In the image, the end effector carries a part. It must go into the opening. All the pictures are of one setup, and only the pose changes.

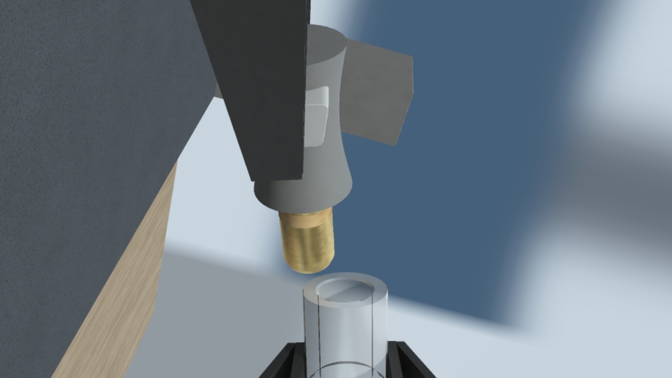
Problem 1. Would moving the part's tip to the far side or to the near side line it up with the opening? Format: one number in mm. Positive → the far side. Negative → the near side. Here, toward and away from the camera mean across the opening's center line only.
-9.3
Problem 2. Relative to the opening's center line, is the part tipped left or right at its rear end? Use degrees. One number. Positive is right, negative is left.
-2
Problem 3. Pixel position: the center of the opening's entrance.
(345, 289)

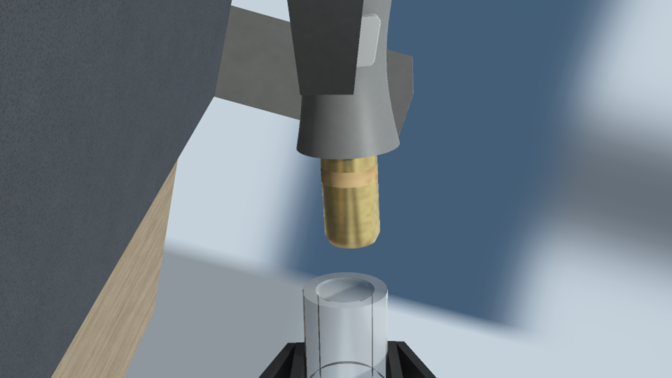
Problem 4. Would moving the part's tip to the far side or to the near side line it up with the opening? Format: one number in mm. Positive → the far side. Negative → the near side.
-0.9
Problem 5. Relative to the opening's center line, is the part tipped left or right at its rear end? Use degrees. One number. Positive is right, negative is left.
-2
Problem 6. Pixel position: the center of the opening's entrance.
(345, 289)

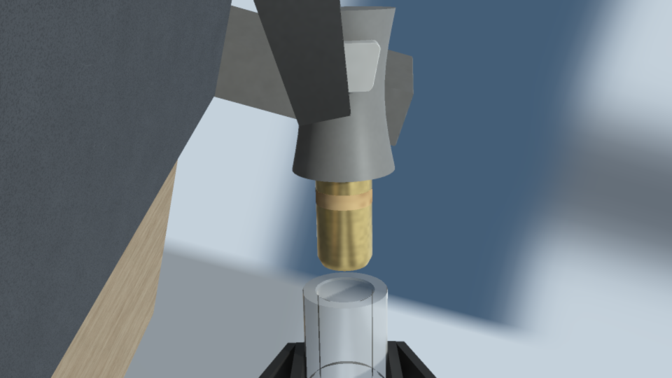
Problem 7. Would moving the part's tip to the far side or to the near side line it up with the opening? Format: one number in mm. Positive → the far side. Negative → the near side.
0.0
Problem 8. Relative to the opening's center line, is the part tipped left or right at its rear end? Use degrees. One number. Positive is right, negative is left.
0
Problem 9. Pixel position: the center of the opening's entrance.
(345, 289)

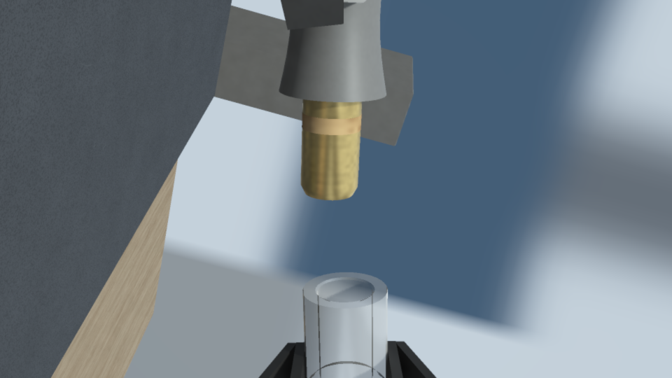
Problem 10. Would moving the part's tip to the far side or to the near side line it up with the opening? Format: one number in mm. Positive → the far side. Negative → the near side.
1.3
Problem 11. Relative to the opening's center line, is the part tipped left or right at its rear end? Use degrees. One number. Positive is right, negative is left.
3
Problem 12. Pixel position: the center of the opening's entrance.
(345, 289)

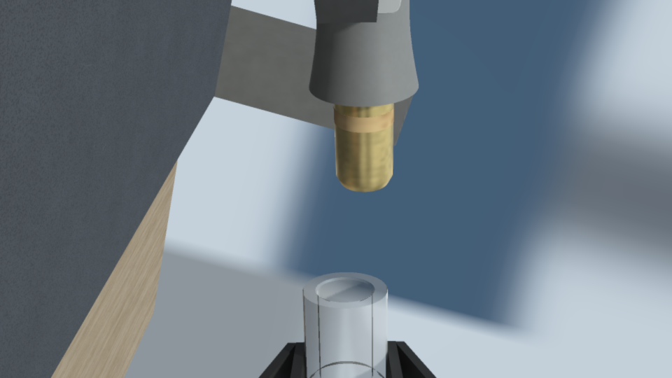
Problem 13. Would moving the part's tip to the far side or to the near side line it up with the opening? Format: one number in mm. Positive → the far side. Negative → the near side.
-0.3
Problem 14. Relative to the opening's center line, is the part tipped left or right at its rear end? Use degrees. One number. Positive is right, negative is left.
0
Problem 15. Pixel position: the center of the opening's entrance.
(345, 289)

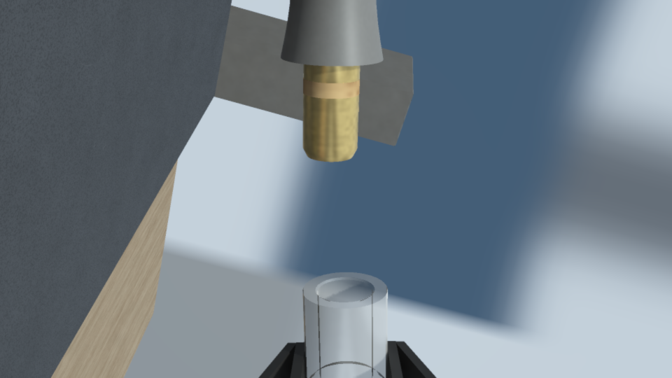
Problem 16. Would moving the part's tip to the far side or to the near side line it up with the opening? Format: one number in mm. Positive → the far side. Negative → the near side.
-6.2
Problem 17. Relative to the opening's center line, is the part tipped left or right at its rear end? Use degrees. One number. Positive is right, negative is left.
2
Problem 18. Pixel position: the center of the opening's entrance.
(345, 289)

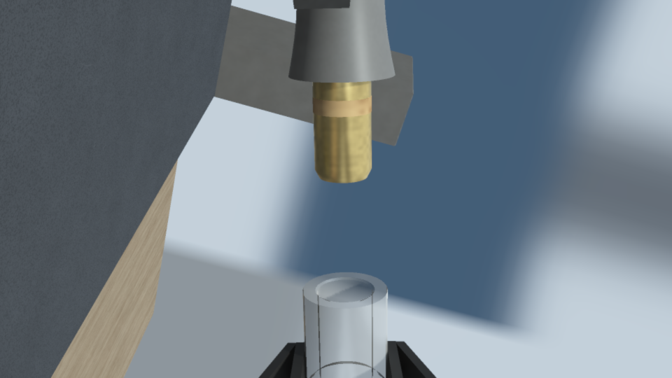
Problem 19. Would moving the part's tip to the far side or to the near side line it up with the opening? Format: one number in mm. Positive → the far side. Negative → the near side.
0.0
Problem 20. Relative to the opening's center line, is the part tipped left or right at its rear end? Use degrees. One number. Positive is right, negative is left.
0
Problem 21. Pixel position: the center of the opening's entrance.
(345, 289)

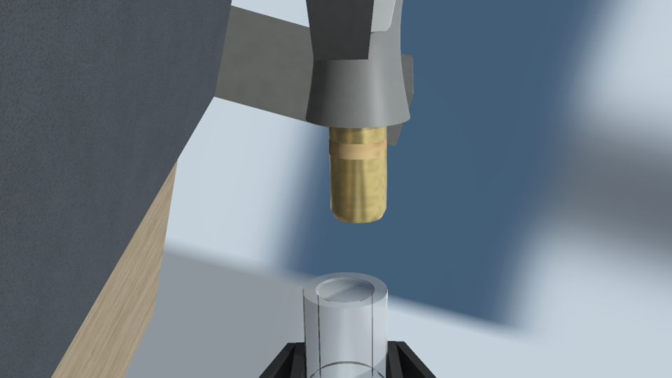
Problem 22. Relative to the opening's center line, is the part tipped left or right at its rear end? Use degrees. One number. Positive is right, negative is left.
0
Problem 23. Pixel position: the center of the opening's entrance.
(345, 289)
